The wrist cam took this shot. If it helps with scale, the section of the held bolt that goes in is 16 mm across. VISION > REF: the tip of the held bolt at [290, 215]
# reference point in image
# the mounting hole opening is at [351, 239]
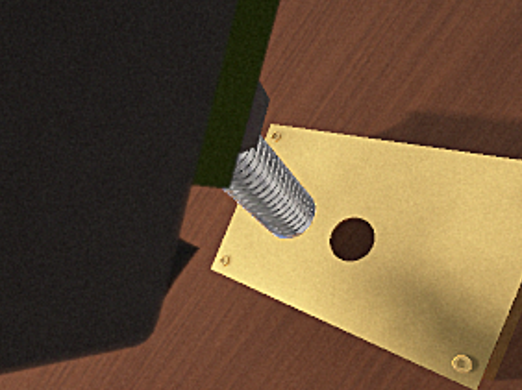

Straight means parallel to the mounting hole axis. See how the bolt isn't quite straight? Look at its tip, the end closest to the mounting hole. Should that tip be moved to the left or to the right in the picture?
Right

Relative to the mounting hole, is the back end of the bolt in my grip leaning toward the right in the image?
Yes

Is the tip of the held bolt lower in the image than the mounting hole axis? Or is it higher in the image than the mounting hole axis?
lower

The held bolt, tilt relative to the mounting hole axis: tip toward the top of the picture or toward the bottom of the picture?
down

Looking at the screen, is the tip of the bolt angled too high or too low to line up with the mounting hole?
Too low

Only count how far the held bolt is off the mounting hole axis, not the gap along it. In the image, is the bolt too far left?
Yes

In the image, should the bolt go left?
No

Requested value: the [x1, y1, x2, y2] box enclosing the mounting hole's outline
[329, 217, 374, 261]

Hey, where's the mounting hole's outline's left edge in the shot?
[329, 243]

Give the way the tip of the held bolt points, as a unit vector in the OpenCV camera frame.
[0.55, 0.38, 0.74]

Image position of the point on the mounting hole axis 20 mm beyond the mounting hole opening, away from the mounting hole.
[328, 223]

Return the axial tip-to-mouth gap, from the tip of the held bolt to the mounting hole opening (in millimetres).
42 mm

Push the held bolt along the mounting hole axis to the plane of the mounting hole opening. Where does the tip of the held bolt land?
[346, 249]

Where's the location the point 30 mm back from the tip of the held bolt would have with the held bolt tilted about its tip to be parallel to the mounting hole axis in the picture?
[233, 179]
